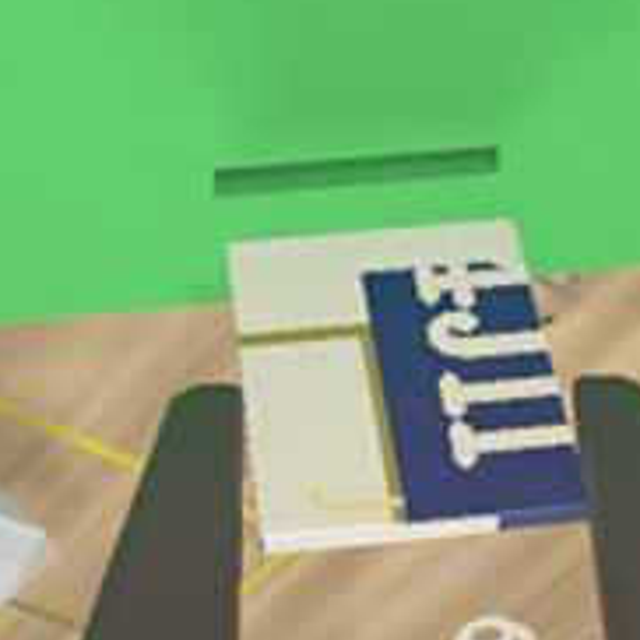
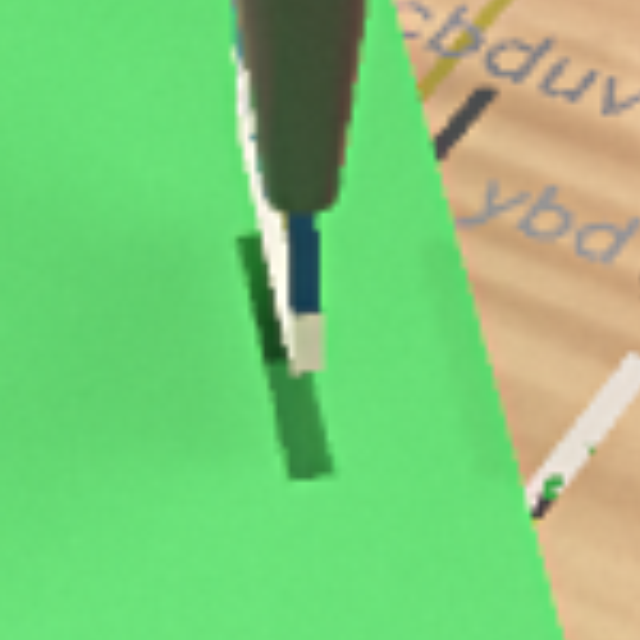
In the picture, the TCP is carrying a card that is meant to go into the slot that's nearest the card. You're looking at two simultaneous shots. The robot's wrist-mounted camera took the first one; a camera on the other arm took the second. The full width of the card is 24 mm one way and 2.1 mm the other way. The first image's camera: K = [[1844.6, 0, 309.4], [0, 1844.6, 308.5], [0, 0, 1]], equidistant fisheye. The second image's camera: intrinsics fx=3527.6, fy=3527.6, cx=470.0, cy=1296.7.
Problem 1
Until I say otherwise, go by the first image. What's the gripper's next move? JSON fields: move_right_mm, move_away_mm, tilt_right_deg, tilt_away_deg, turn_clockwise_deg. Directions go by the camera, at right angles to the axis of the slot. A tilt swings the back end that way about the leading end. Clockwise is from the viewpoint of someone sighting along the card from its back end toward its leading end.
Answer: {"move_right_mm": 0.0, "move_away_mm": -0.1, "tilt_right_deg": 0, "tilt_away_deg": 0, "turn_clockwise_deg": 0}
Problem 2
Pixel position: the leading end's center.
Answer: (370, 239)
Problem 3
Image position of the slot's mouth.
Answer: (357, 174)
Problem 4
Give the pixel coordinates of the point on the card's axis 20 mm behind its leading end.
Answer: (403, 410)
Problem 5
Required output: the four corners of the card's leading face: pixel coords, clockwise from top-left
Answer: (227, 242), (510, 217), (509, 236), (228, 261)
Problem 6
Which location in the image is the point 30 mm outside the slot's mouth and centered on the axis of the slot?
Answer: (406, 423)
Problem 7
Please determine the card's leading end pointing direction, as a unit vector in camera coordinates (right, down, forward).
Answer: [-0.11, -0.68, 0.72]
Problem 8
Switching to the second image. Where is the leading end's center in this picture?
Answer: (280, 252)
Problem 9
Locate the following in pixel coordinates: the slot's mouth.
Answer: (285, 348)
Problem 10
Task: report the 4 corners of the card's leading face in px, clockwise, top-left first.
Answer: (239, 139), (269, 135), (324, 372), (292, 376)
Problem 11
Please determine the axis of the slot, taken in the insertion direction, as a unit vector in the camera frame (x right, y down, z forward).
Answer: [0.00, 0.54, 0.84]
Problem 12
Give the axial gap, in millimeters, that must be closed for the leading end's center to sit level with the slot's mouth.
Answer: 9 mm
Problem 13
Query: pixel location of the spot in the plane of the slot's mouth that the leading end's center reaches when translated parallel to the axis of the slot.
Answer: (285, 348)
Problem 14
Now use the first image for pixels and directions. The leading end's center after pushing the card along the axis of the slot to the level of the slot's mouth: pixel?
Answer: (357, 174)
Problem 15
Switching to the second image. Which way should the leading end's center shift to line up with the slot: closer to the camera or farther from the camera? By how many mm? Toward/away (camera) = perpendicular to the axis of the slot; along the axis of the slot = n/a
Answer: 0 mm
